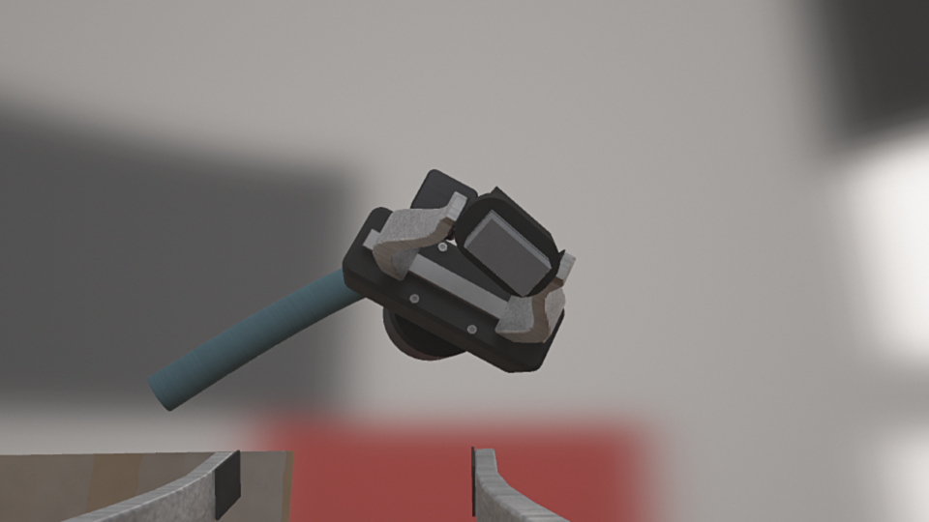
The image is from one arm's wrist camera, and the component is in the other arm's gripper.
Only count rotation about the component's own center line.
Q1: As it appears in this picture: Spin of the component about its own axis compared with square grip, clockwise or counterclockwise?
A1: clockwise
